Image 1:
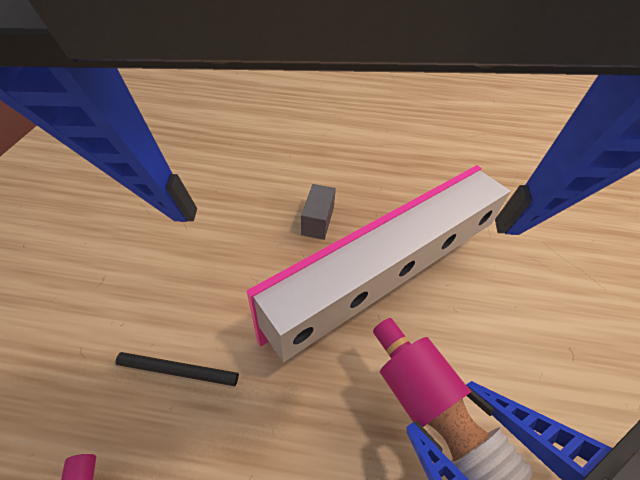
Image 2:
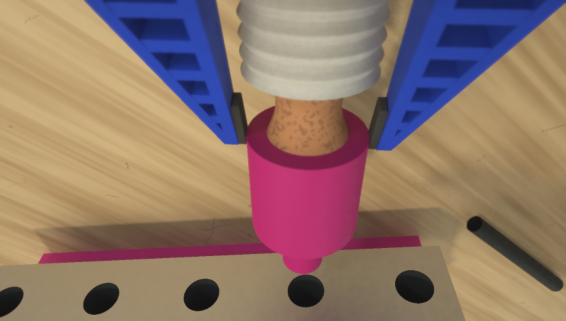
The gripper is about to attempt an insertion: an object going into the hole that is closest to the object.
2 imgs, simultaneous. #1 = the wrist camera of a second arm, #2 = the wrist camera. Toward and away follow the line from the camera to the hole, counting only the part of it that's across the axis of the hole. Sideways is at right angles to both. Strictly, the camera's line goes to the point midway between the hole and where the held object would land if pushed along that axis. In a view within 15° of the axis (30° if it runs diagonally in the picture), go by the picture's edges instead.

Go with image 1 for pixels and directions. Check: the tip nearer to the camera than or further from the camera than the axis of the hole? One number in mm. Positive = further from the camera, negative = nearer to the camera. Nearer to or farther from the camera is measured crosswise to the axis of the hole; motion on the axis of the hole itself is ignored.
-0.1
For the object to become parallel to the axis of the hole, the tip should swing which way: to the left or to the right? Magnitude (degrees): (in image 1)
Left, 6°
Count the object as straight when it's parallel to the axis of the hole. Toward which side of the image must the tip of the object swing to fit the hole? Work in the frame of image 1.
Left
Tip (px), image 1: [382, 325]
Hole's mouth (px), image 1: [359, 299]
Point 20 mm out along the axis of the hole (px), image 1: [381, 324]
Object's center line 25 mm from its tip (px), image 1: [409, 362]
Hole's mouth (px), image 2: [305, 290]
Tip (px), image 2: [302, 258]
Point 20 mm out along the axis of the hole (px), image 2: [302, 258]
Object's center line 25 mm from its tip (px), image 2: [304, 206]
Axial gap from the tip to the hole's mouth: 20.5 mm
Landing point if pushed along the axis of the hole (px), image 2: [305, 290]
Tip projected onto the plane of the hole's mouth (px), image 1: [359, 299]
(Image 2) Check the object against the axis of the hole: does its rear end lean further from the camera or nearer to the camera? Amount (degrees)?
Further, 2°
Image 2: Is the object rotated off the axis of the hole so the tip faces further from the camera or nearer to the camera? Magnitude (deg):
Nearer, 2°
